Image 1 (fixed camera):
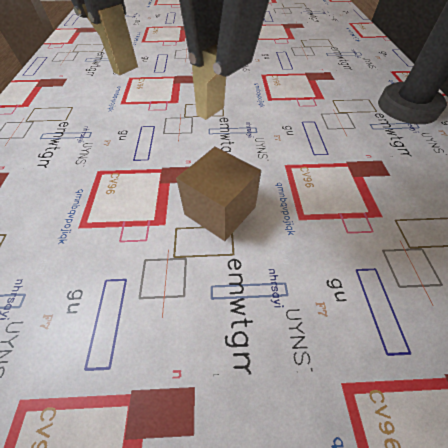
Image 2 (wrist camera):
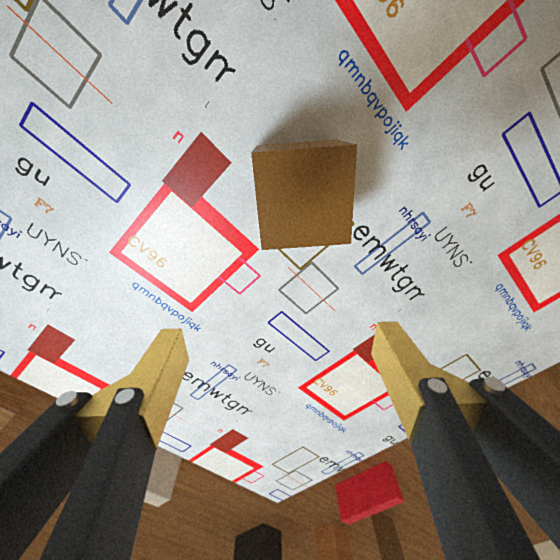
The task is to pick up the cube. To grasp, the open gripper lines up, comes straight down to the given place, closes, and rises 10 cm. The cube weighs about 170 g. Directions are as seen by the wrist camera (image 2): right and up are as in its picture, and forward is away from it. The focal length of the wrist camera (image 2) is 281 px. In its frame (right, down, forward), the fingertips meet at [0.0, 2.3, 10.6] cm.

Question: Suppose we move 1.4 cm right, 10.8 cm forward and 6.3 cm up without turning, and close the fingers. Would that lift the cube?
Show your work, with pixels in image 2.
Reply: Open fingertips: [251, 228] and [344, 226]
Their height above the table: 1.9 cm
Way in: clear.
The fingers overlap it by 3.8 cm from their tips.
Width at the pads: 5.7 cm
Once gripped, the pads press on it head-on.
Weight: about 170 g
Center of mass: [301, 191], 2.7 cm horizontally from the middle of where it's gripped
The pads can hold that.
Answer: Yes.

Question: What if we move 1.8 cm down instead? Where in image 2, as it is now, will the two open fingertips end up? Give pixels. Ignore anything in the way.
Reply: [186, 393] and [373, 387]

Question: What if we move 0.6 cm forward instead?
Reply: [190, 341] and [369, 335]

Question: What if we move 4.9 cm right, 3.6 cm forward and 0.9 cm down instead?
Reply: [307, 347] and [446, 342]

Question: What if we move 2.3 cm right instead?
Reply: [245, 345] and [433, 338]

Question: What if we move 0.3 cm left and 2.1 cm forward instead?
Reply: [195, 334] and [352, 329]

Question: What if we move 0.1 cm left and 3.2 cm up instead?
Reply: [183, 259] and [371, 254]

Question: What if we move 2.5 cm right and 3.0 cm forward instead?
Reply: [259, 330] and [405, 325]
